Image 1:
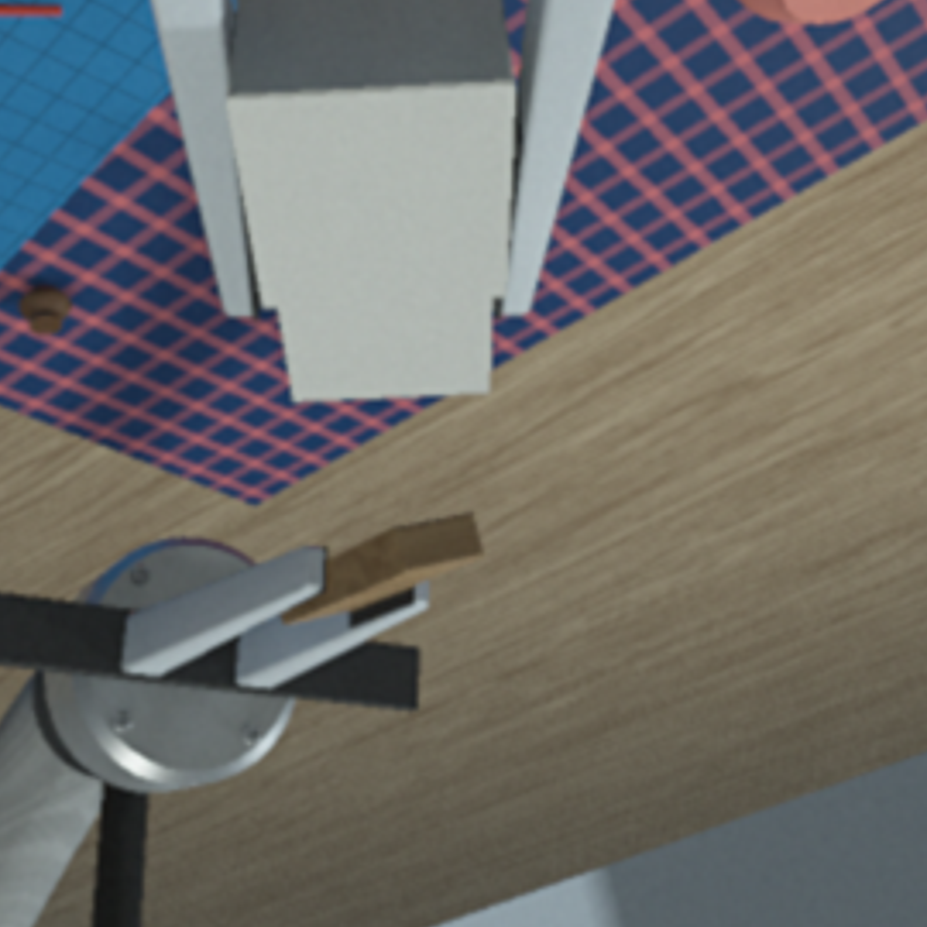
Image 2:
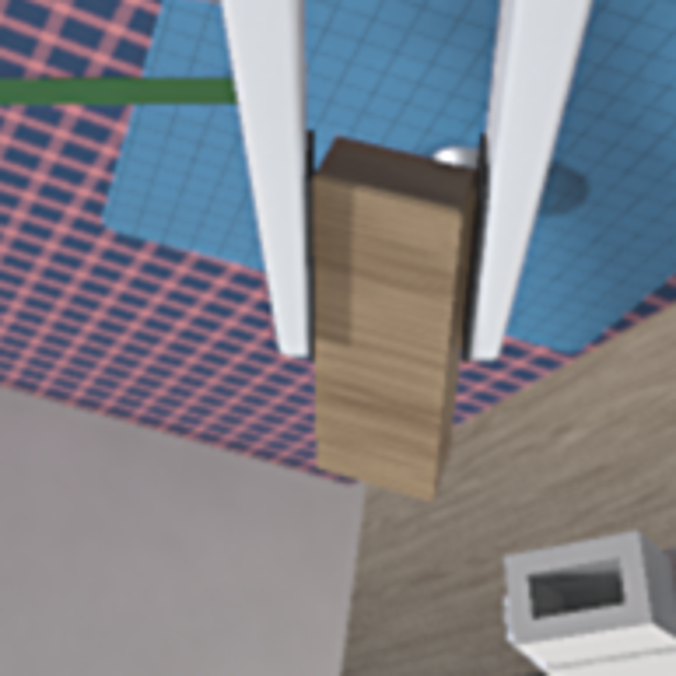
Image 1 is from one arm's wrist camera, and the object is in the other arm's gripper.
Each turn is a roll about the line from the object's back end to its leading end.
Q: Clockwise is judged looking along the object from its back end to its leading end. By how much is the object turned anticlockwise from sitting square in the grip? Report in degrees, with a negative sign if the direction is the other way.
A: -18
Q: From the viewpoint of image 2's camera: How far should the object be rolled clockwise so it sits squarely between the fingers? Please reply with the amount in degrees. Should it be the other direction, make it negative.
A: -18
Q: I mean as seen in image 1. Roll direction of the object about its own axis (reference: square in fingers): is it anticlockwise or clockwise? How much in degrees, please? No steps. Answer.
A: 18° anticlockwise
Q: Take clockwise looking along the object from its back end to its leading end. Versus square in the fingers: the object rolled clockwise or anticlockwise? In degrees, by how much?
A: 18° clockwise
